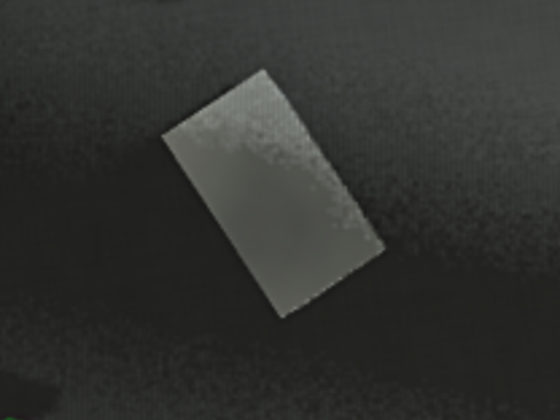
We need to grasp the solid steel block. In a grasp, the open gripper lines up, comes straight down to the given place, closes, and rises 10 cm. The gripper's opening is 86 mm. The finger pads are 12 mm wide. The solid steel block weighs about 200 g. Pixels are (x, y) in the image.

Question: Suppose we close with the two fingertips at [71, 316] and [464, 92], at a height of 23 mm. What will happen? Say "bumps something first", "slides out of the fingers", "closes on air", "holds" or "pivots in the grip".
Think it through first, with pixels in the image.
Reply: Way in: clear.
The fingers overlap it by 5 mm from their tips.
Width at the pads: 22 mm
Once gripped, the pads press on it head-on.
Weight: about 200 g
Center of mass: [282, 195], 1 mm horizontally from the middle of where it's gripped
The pads can hold that.
Answer: holds
